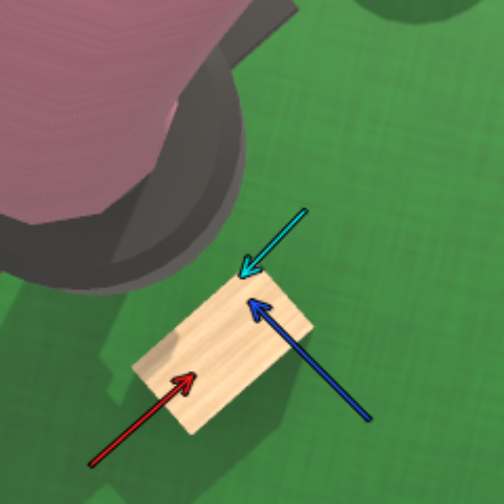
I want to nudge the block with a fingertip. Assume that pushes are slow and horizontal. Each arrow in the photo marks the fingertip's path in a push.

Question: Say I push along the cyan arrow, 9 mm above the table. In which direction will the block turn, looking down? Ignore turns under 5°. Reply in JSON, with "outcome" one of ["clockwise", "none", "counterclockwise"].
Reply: {"outcome": "counterclockwise"}
